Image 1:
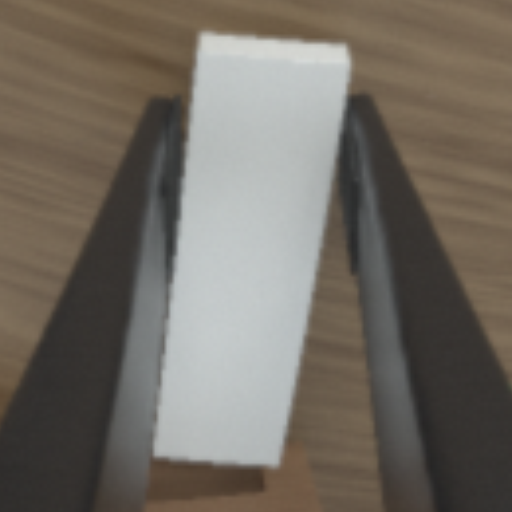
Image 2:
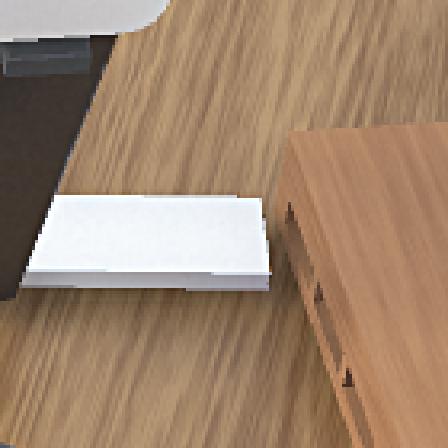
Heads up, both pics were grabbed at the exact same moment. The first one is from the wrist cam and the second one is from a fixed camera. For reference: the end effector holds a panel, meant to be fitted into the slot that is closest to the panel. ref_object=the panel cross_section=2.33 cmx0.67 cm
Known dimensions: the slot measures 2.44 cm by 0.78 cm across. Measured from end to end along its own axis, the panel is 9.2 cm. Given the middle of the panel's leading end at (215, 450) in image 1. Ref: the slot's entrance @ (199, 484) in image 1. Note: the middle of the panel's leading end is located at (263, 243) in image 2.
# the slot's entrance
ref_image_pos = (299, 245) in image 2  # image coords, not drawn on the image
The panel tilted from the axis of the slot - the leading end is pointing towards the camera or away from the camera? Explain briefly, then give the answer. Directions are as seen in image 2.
If it were straight, the panel would be seen about 75° from end-on
It's seen about 80° from end-on
Its back end leans 80 - 75 = 5° away from the camera, so its leading end points towards the camera
Answer: Towards
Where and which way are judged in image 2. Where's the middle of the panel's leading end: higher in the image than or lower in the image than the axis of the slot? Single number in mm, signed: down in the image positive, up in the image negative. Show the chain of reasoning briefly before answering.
Leading end at (263, 243), slot at (299, 245)
Gap along the axis ≈ 7.8 mm
Pushed straight in, it lands at (294, 241)
Its miss has a component of 4.0 px up in the image
Scale that way ≈ 4.07 px/mm
Offset = 4.0 / 4.07 = 1.0 mm
Answer: -1.0
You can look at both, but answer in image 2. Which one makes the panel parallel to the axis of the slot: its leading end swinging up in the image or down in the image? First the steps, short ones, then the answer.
Leading end at (263, 243)
50 mm back along its center line: (62, 240)
If it were straight, that would be at (65, 258)
The difference has a component of 18.3 px up in the image
At about 4.09 px/mm, that's 18.3 / 4.09 = 4.5 mm
Its back end leans asin(4.5 / 50) = 5° that way, so its leading end points down in the image
Answer: Up
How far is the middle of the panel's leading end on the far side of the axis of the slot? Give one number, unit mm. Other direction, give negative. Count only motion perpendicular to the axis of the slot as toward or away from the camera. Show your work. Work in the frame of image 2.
Image 2: leading end at (263, 243), slot at (299, 245)
Image 1: leading end at (215, 450), slot at (199, 484)
Let g be the gap along the axis, d the offset away from image 2's camera, and s the offset downward in image 2
s ≈ -1.0 mm
In image 2 it looks 8.6 mm out along the axis: 0.96 g + 0.27 d = 8.6
In image 1 it looks 3.4 mm across the axis (right is positive): 0.65 d - 0.76 s = 3.4
Solving: g = 7.8 mm, d = 4.1 mm
Answer: 4.1
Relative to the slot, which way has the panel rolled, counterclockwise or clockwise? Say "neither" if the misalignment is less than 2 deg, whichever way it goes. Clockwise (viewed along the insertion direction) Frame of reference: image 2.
Clockwise
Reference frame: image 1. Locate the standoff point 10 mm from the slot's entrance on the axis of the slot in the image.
(197, 453)
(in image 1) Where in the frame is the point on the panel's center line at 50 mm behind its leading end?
(245, 259)
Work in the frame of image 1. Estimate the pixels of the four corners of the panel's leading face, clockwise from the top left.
(155, 433), (277, 443), (278, 466), (152, 456)
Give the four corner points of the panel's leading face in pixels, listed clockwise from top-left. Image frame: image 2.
(261, 198), (270, 273), (266, 289), (257, 214)
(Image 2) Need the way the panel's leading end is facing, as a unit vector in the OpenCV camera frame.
[1.00, 0.02, 0.07]
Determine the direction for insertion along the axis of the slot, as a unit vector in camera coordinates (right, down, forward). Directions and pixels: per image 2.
[0.99, -0.07, 0.16]
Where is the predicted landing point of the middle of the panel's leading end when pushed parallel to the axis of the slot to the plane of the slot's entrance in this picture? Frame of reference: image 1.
(216, 475)
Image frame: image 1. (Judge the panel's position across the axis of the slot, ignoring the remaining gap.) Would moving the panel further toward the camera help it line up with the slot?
Yes
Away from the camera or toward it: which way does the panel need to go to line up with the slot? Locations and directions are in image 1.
toward
